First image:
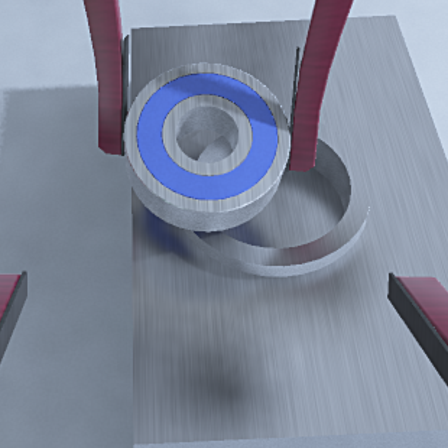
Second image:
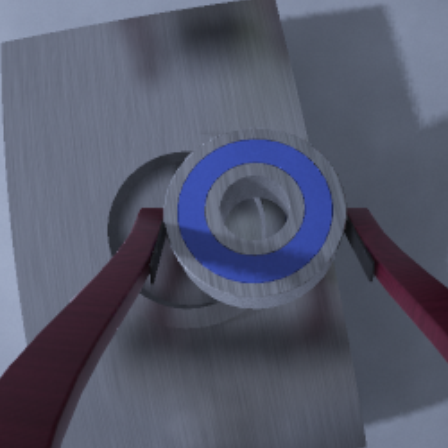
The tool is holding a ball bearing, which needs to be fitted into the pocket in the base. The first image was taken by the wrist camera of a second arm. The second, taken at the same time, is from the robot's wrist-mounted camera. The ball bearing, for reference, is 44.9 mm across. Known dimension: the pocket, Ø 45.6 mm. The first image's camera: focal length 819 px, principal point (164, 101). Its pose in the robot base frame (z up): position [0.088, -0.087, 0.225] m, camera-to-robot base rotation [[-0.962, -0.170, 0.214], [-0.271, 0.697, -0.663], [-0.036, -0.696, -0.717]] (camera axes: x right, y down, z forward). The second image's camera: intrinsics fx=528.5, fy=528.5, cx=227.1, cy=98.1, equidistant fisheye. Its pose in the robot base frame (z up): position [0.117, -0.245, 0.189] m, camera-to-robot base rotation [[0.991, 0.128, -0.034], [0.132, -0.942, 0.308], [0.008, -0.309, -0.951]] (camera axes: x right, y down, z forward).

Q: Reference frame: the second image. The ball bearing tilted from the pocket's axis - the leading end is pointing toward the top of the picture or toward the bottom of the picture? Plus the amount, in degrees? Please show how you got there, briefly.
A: Leading end at (256, 226)
10 mm back along its center line: (255, 213)
If it were straight, that would be at (259, 223)
The difference has a component of 10.4 px toward the top of the picture
At about 3.97 px/mm, that's 10.4 / 3.97 = 2.6 mm
Its rear end leans asin(2.6 / 10) = 15° that way, so its leading end points toward the bottom of the picture
Final answer: 15° down
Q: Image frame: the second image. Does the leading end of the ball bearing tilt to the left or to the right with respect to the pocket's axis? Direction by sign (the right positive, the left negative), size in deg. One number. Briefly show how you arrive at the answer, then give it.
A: Leading end at (256, 226)
10 mm back along its center line: (255, 213)
If it were straight, that would be at (259, 223)
The difference has a component of 3.5 px to the left
At about 4.0 px/mm, that's 3.5 / 4.0 = 0.9 mm
Its rear end leans asin(0.9 / 10) = 5° that way, so its leading end points to the right
Final answer: +5
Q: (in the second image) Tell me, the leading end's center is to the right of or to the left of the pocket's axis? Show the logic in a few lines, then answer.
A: Leading end at (256, 226), pocket at (186, 229)
Gap along the axis ≈ 9.1 mm
Pushed straight in, it lands at (254, 229)
Its miss has a component of 68.5 px to the right
Scale that way ≈ 3.53 px/mm
Offset = 68.5 / 3.53 = 19.4 mm
Final answer: right
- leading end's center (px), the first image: (204, 156)
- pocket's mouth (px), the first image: (271, 181)
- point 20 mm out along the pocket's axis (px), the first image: (275, 135)
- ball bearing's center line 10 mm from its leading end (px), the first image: (206, 141)
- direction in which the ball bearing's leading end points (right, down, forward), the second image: [0.08, 0.55, 0.83]
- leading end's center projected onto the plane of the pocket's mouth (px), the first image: (204, 176)
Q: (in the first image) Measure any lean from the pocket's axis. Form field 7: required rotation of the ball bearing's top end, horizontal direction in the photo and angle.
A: Left, 4°
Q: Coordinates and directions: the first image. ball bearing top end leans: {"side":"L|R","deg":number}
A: {"side":"R","deg":4}
